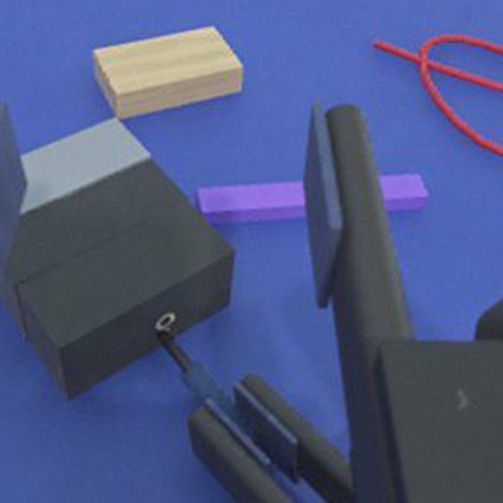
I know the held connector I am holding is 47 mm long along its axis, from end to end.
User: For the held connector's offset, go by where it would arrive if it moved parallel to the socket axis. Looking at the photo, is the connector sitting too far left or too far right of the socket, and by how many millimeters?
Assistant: Too far left, 3.3 mm
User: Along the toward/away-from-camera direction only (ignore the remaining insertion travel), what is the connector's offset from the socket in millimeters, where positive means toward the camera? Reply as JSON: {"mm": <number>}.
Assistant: {"mm": -2.7}
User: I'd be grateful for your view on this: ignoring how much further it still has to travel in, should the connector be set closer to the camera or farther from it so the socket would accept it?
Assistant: closer
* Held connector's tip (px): (160, 332)
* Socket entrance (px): (165, 321)
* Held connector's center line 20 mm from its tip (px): (196, 378)
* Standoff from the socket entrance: 0.0008 m
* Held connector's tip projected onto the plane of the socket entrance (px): (159, 331)
